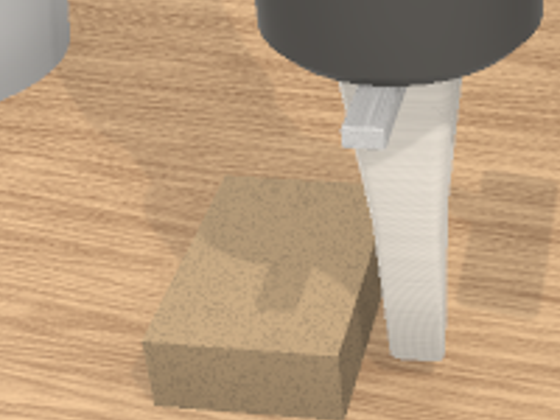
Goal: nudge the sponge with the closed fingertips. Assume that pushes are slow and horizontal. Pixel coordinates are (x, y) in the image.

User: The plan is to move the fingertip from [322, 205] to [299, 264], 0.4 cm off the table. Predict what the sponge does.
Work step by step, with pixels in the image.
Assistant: In the image, it goes mostly down.
The center of mass is at [280, 289]. Projected to the push's height, it's at [283, 311].
The push's line passes through the center of mass.
Pushing down, through the center of mass, slides it with almost no turn.
Answer: It slides along with almost no turn.
